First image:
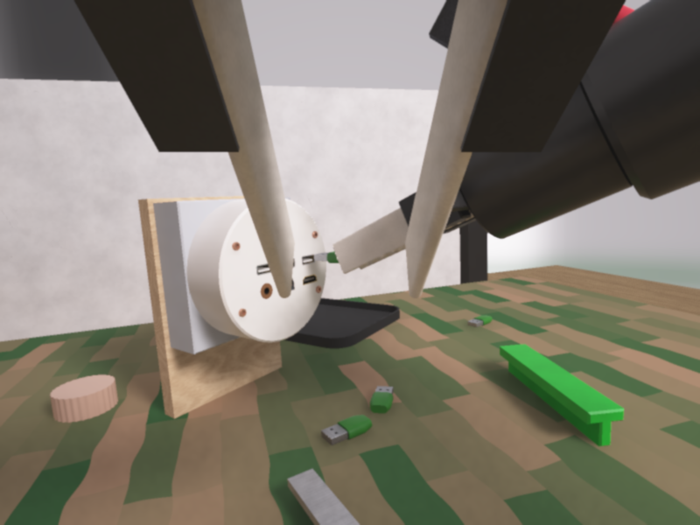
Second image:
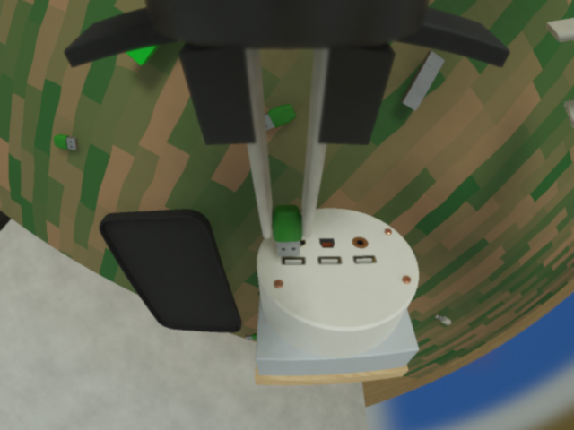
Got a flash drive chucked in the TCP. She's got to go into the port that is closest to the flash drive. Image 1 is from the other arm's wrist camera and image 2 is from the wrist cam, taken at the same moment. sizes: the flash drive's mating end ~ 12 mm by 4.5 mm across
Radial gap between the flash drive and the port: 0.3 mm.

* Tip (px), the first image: [319, 256]
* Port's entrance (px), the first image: [308, 259]
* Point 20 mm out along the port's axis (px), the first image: [329, 260]
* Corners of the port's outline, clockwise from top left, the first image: [302, 257], [314, 254], [314, 261], [302, 264]
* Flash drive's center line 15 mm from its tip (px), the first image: [336, 256]
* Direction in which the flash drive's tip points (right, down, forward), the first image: [-0.83, -0.03, 0.56]
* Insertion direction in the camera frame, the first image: [-0.80, -0.04, 0.60]
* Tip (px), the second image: [289, 253]
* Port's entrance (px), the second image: [293, 260]
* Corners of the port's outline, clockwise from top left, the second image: [282, 257], [304, 257], [304, 264], [282, 264]
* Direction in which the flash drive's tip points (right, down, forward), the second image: [0.05, 0.79, 0.61]
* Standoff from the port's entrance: 8.3 mm
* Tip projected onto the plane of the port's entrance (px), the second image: [288, 263]
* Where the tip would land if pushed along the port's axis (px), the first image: [310, 256]

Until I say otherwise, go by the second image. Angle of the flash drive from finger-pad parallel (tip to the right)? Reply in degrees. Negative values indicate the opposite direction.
+3

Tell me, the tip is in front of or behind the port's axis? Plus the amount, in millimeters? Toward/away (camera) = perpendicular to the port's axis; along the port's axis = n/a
In front, 2.3 mm

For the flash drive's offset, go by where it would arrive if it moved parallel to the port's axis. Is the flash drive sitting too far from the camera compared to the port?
No

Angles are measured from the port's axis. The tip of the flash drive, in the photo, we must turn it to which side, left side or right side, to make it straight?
left

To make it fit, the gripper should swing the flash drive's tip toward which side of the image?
Left

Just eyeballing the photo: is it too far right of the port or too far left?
It's too far left.

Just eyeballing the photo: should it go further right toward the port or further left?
It should go further right.
